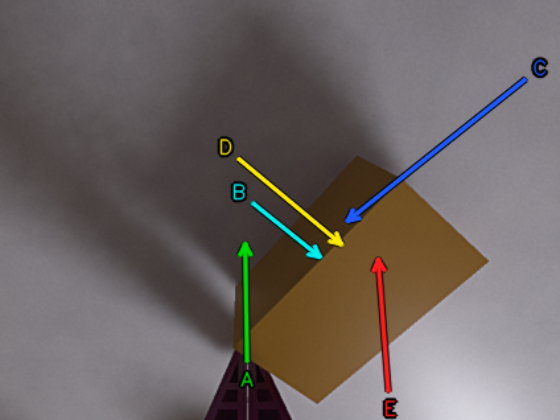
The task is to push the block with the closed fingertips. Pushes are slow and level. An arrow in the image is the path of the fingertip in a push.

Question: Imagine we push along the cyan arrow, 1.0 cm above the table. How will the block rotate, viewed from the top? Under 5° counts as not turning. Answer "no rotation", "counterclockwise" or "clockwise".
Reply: no rotation
